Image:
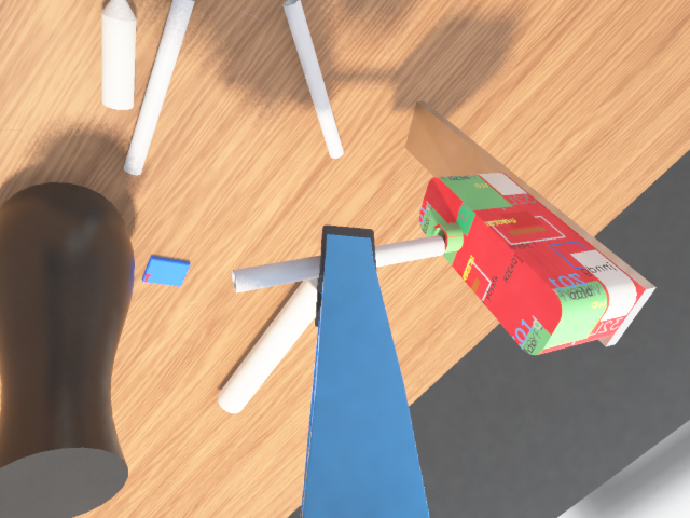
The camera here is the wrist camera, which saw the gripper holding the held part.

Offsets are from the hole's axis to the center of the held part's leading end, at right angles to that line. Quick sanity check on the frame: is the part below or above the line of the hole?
Below
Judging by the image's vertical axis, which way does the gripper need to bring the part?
Up
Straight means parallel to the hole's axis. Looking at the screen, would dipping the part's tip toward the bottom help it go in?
Yes
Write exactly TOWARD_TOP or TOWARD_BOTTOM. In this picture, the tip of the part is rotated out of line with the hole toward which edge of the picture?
TOWARD_TOP
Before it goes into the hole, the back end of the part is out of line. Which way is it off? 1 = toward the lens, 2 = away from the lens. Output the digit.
2
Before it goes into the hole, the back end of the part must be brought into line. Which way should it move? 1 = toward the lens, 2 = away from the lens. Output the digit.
1
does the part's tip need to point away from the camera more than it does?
yes
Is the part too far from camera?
No
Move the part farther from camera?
Yes
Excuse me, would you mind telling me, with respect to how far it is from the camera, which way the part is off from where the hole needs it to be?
Too near the camera
